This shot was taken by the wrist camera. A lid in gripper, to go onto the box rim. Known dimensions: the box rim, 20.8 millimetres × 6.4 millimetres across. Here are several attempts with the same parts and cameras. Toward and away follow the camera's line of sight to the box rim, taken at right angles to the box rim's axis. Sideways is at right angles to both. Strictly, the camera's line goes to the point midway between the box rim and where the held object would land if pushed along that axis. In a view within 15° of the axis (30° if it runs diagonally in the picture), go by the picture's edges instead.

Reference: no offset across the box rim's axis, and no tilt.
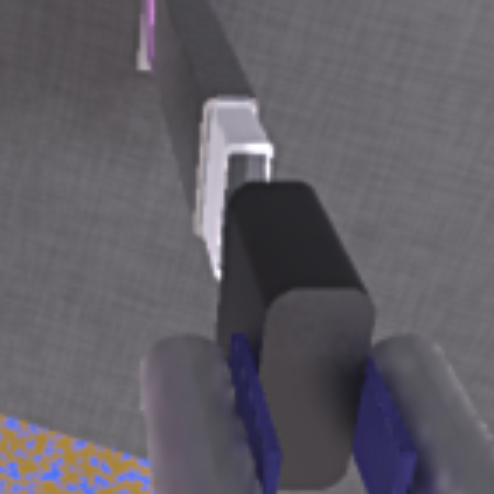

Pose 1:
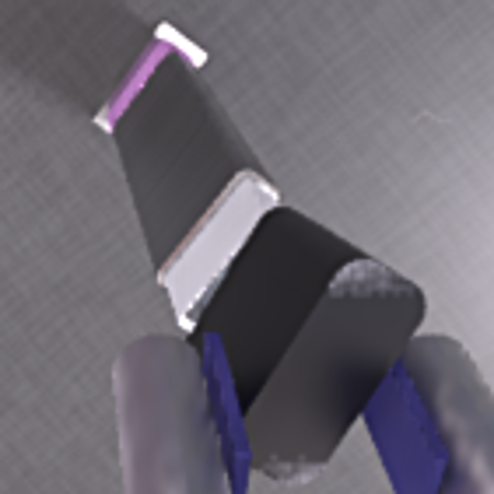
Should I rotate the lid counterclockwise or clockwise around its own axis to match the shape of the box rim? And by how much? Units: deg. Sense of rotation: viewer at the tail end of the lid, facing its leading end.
6 degrees clockwise
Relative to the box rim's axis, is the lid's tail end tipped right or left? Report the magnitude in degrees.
7 degrees right
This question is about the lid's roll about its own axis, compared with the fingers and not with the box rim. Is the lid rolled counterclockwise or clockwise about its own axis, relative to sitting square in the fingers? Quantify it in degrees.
29 degrees clockwise
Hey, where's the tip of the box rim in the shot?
[236, 279]

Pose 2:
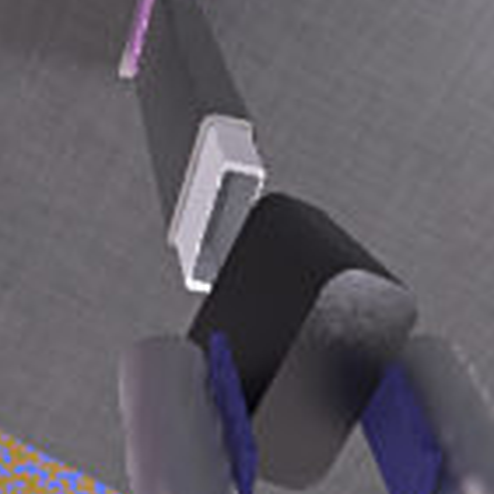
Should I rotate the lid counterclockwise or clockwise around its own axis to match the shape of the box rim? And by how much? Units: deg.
11 degrees counterclockwise
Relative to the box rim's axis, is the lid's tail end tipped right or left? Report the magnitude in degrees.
8 degrees right
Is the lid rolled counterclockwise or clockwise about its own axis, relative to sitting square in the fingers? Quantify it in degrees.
23 degrees clockwise
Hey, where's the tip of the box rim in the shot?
[224, 229]

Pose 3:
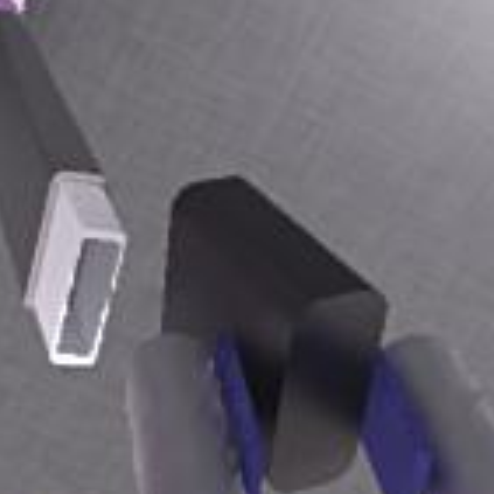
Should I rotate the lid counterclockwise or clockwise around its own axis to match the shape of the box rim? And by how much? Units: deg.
12 degrees clockwise
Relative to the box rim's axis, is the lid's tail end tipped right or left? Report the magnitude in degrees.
9 degrees right
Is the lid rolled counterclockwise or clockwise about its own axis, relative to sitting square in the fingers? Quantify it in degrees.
1 degree clockwise
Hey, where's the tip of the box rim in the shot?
[87, 299]

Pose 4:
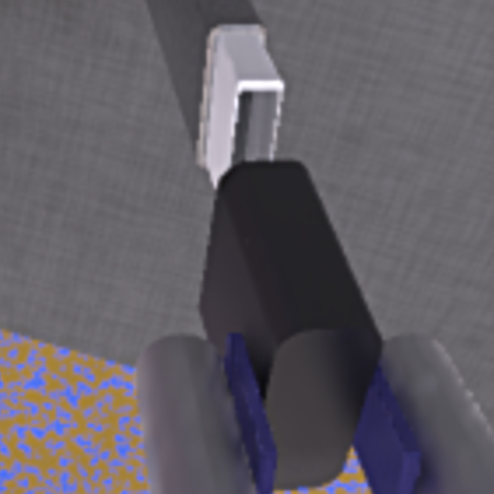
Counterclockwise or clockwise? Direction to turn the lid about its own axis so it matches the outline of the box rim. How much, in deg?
0 degrees
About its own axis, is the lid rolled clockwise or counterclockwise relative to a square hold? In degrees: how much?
1 degree clockwise
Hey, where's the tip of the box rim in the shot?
[251, 150]

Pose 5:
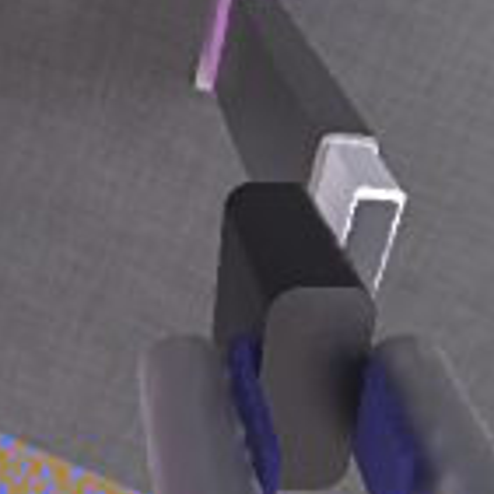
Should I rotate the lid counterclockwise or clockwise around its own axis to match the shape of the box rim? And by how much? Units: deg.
7 degrees clockwise
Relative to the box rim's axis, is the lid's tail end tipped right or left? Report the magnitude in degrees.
1 degree right
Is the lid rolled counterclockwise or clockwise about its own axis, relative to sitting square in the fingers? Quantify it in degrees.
0 degrees
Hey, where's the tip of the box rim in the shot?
[359, 264]

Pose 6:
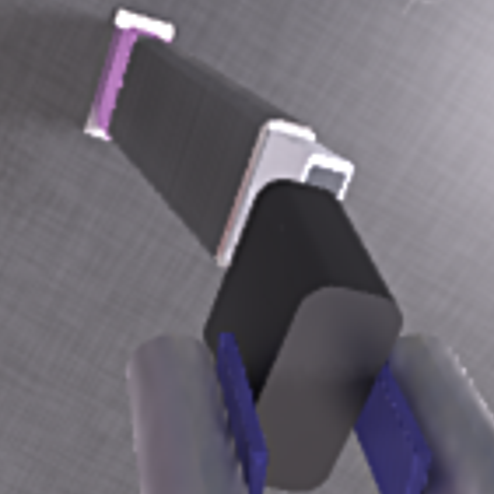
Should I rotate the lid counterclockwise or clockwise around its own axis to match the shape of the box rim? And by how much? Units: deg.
2 degrees clockwise
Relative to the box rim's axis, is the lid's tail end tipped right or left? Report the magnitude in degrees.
8 degrees left
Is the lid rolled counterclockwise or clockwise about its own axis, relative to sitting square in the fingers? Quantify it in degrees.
15 degrees clockwise
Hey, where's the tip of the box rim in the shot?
[304, 233]

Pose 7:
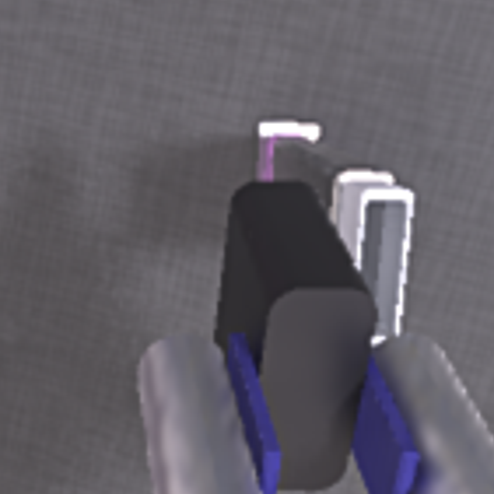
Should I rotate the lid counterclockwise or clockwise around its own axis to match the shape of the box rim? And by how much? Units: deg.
1 degree counterclockwise
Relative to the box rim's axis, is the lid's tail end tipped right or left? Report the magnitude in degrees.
5 degrees right
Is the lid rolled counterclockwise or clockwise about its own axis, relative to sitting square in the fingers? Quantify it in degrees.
1 degree clockwise
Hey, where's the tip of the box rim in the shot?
[380, 269]
